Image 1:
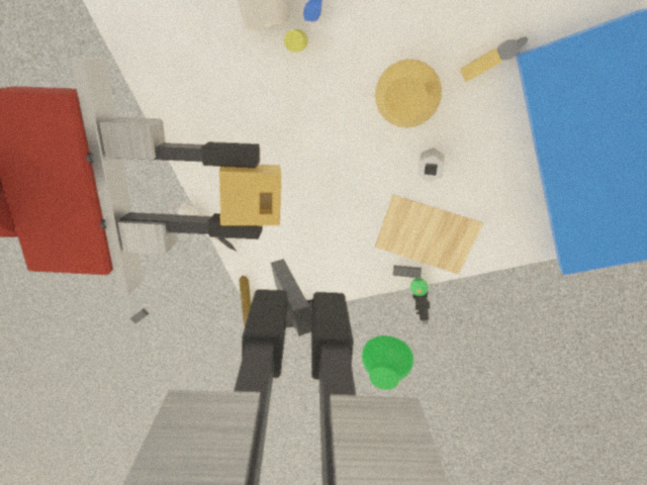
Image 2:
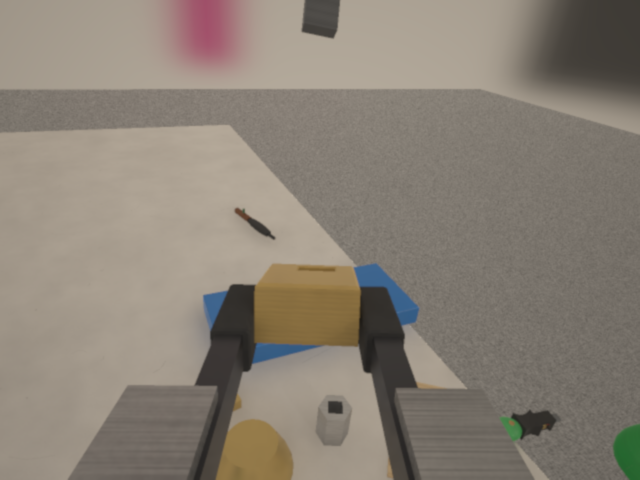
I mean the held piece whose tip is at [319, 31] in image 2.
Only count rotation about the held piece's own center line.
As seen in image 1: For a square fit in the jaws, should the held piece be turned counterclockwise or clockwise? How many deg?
clockwise, 11 degrees
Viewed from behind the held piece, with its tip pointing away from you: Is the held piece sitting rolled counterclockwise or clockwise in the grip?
counterclockwise
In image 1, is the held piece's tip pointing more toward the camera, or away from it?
away
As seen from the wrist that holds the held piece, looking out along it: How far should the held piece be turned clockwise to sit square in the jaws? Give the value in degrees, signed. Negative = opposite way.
11
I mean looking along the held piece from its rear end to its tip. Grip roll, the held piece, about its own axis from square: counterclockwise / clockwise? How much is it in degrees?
counterclockwise, 11 degrees
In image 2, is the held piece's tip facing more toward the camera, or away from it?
toward
